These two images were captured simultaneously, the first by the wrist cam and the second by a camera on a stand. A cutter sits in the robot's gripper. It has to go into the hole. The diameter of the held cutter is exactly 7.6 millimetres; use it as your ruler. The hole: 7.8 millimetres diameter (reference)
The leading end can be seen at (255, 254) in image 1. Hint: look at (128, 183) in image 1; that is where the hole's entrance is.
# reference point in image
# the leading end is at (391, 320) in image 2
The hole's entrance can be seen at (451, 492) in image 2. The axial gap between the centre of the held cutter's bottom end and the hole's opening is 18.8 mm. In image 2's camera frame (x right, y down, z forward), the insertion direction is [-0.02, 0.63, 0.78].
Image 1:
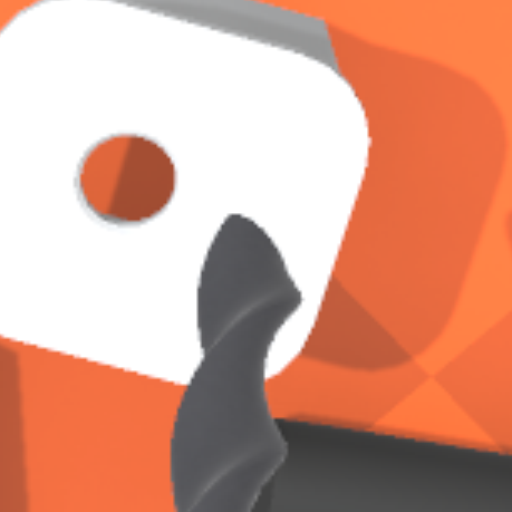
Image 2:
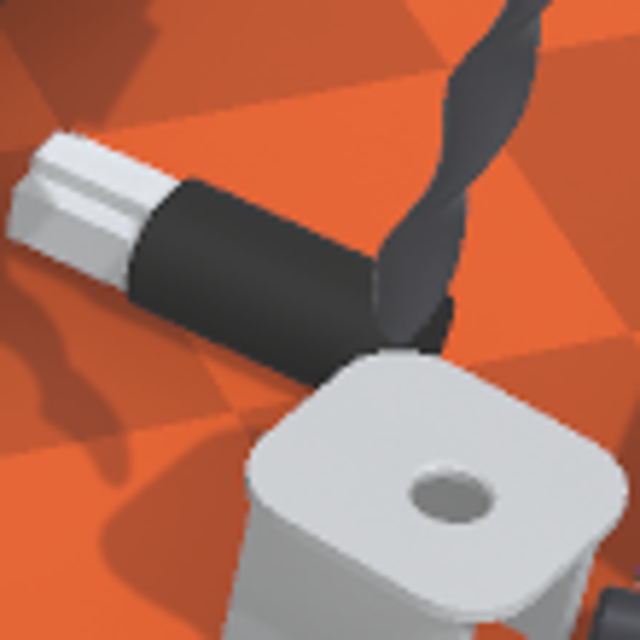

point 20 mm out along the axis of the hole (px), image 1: (128, 270)
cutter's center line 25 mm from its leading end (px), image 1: (229, 447)
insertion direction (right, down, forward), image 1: [0.00, -0.29, 0.96]
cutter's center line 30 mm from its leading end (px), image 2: (503, 54)
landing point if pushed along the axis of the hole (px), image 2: (357, 467)
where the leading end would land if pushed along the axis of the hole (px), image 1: (244, 173)
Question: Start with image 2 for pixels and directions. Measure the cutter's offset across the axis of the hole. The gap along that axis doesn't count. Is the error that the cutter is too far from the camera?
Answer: Yes
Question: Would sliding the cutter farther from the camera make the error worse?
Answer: Yes
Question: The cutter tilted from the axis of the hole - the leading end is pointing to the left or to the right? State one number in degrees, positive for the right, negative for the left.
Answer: -8
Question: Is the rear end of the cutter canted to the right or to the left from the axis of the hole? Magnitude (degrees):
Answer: right, 8 degrees
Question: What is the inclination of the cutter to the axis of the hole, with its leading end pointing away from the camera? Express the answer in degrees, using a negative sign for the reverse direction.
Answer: -9
